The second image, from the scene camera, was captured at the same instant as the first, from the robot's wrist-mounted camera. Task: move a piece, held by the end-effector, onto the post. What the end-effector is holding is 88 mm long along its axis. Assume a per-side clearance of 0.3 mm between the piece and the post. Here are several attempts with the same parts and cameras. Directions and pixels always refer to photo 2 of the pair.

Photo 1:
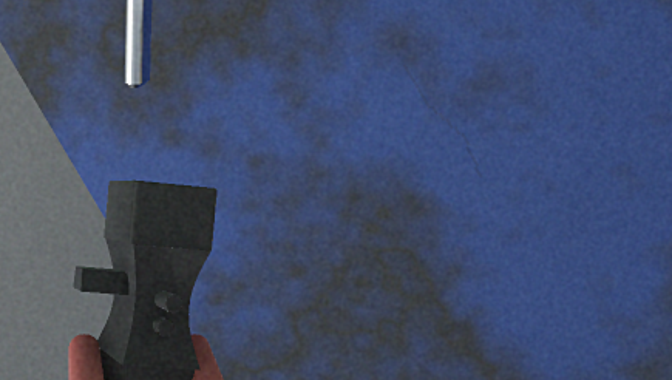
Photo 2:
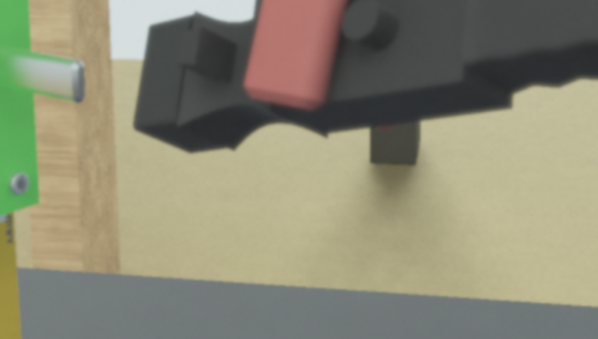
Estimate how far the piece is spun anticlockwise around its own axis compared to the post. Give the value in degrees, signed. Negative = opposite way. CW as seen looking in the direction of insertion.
-30

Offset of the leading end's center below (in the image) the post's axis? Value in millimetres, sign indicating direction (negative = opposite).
-2

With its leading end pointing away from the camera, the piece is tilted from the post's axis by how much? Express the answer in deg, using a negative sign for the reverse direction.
5

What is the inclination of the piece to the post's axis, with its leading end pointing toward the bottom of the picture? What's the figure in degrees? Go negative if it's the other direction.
15

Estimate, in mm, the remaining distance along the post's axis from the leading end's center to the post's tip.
16 mm

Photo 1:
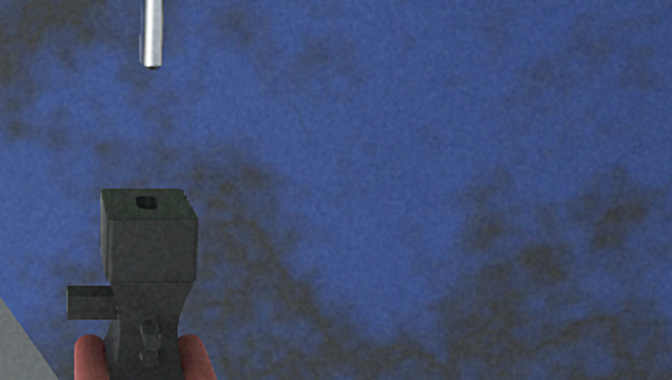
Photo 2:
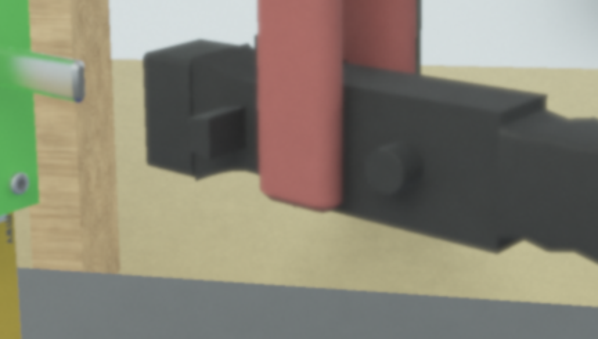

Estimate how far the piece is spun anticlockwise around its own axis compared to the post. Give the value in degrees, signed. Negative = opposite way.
0

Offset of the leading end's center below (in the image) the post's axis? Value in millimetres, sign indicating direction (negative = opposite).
0

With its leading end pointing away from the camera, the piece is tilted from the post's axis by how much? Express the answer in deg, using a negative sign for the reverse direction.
0

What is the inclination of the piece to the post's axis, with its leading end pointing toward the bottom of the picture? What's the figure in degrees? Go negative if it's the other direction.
0

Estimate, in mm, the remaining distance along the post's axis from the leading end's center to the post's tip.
21 mm

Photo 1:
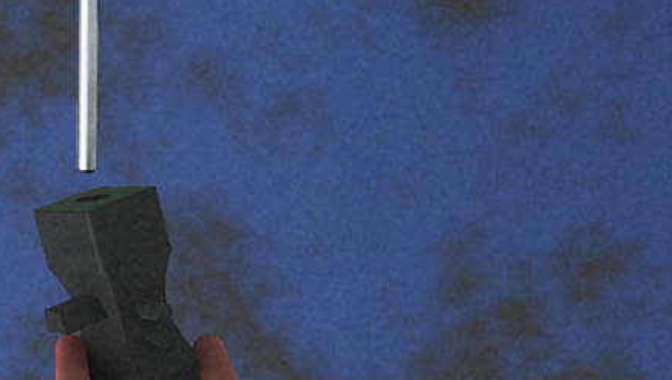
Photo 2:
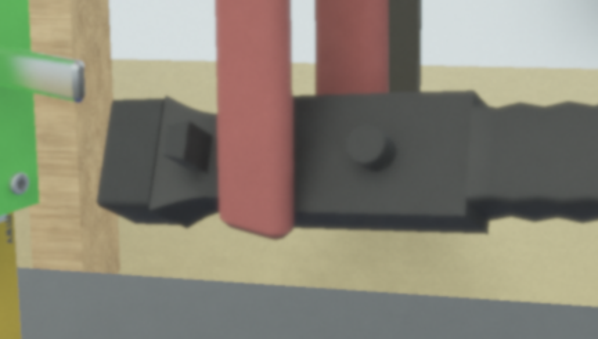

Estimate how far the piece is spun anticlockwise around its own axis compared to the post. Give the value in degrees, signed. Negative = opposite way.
-30

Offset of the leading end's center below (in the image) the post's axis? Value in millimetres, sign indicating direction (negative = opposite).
11

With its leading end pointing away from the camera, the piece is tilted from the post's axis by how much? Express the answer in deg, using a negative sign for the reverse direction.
-12

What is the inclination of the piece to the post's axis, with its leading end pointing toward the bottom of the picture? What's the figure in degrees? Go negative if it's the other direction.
12

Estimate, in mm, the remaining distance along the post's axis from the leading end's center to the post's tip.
8 mm

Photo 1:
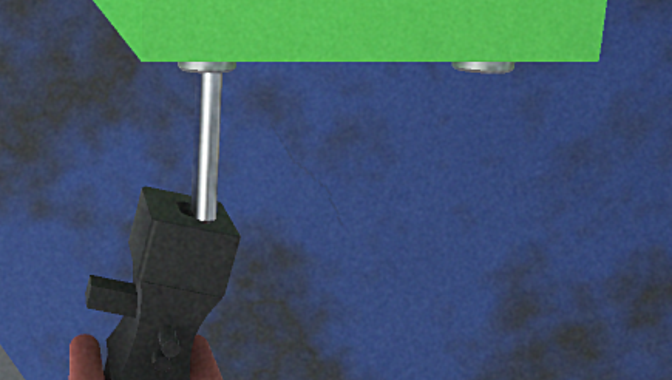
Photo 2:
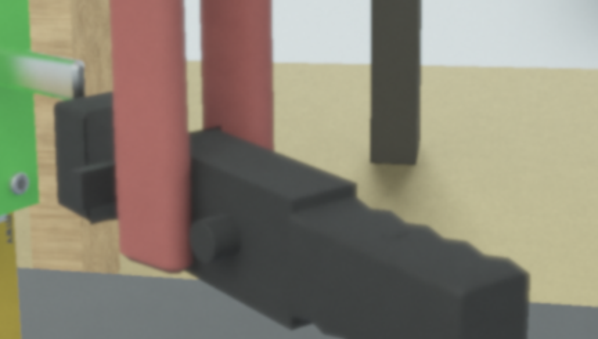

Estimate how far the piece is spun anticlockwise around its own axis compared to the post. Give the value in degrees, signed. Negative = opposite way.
0

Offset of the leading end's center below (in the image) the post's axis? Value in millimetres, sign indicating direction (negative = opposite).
10

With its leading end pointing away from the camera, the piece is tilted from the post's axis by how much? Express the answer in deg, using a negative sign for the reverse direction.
11

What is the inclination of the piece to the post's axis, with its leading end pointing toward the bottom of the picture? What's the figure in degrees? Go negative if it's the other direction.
-6

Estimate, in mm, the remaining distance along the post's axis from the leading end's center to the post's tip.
2 mm

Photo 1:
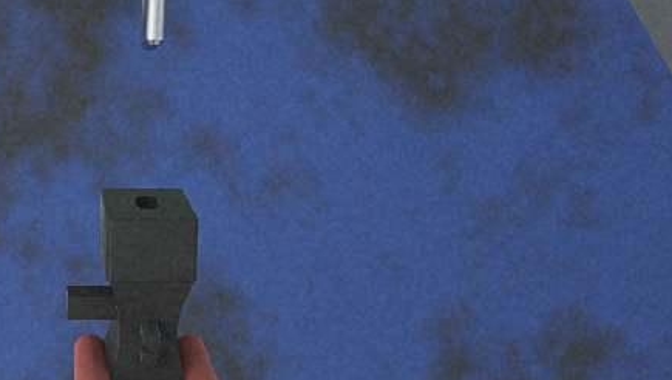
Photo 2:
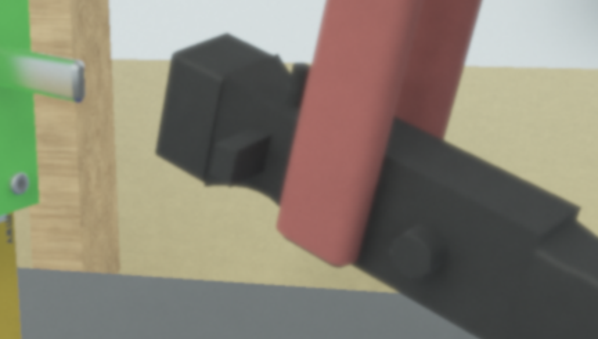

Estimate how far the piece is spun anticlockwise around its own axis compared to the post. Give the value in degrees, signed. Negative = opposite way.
3

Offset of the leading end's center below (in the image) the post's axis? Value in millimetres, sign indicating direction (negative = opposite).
-2

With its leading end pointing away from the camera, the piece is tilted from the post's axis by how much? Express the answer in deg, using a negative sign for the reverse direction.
-9

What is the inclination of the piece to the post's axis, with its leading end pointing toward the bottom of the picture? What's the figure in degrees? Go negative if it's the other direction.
-14

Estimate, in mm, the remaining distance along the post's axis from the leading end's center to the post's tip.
25 mm

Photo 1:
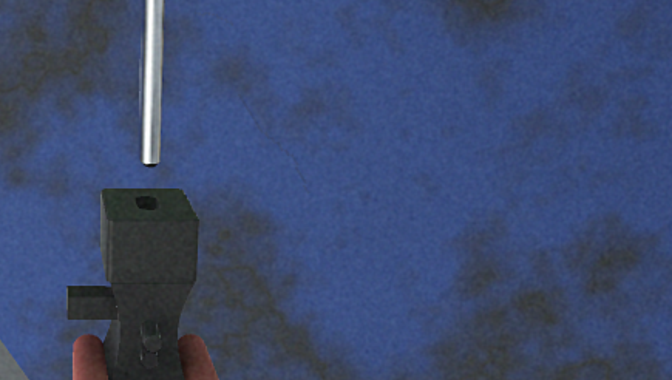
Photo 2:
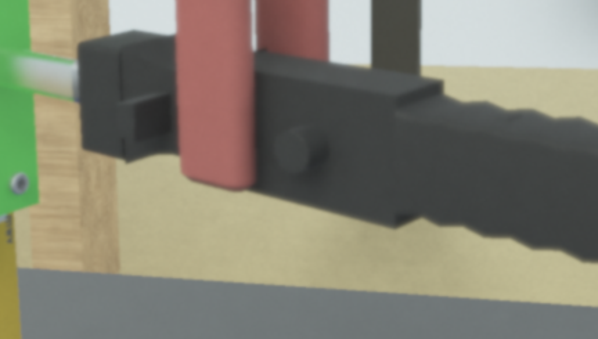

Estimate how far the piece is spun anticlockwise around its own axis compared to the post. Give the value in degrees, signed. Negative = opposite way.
0

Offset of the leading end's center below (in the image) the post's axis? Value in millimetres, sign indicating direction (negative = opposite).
0

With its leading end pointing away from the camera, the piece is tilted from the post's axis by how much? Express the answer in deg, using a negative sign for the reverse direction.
0

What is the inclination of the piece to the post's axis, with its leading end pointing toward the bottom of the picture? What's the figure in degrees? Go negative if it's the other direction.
0

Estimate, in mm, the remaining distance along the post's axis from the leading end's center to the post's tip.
6 mm
